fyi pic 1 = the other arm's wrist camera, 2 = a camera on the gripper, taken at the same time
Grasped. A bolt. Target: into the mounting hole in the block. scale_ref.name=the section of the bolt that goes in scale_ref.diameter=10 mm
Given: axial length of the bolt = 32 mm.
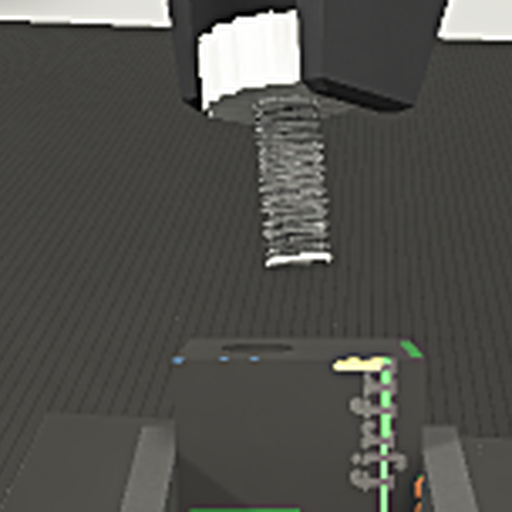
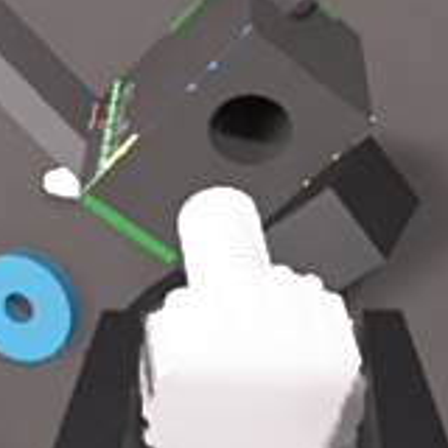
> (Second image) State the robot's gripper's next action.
Swing the bolt's rear end 9 degrees left, pivoting on its tip. Move the bolt 3.8 mm right and 5.0 mm to the near side. Then push it straight in.
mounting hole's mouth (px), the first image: (257, 347)
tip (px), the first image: (299, 263)
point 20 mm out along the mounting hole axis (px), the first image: (256, 211)
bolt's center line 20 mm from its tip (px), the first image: (288, 126)
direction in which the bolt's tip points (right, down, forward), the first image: [0.08, 0.99, 0.08]
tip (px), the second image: (218, 218)
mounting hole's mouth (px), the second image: (250, 130)
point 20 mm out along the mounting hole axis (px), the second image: (250, 223)
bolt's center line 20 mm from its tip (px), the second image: (241, 329)
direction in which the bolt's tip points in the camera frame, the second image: [-0.15, -0.51, 0.85]
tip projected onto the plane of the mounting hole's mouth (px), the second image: (220, 161)
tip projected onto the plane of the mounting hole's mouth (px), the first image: (299, 347)
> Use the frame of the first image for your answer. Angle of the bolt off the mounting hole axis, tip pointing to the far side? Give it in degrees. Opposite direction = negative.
-7
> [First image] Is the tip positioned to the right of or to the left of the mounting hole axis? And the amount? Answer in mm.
right, 6.3 mm
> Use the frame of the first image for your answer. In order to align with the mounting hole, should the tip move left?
yes
